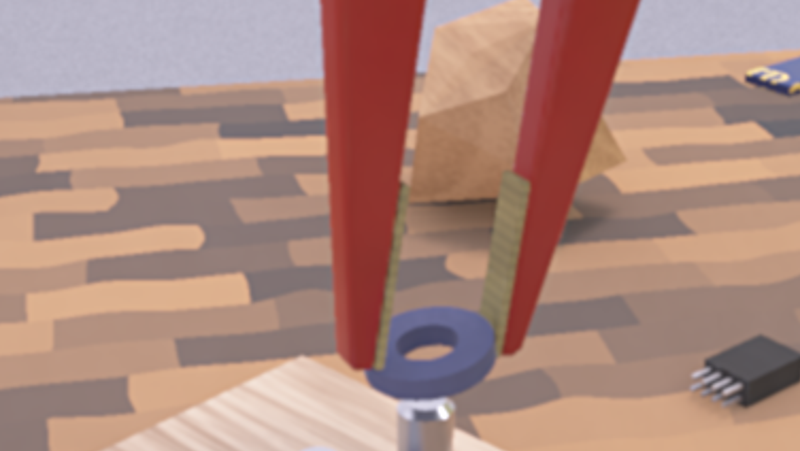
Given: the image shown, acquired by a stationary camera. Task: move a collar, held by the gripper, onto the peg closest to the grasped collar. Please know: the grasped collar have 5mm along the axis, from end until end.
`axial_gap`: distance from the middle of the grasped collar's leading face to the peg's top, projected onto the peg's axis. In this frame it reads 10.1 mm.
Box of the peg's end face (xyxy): [405, 389, 445, 410]
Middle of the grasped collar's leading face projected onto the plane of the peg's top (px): (430, 405)
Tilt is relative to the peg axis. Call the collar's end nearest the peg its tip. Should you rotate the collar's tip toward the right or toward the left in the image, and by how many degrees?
Toward the left, 8°
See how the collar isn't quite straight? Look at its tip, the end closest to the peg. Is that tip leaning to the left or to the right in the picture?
Right
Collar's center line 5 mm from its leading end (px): (427, 343)
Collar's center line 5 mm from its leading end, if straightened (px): (430, 342)
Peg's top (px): (425, 399)
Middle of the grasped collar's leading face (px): (430, 363)
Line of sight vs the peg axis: 60°
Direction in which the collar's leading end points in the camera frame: [0.12, 0.87, 0.47]
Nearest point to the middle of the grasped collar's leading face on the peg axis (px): (425, 358)
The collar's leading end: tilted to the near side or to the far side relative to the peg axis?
Far side
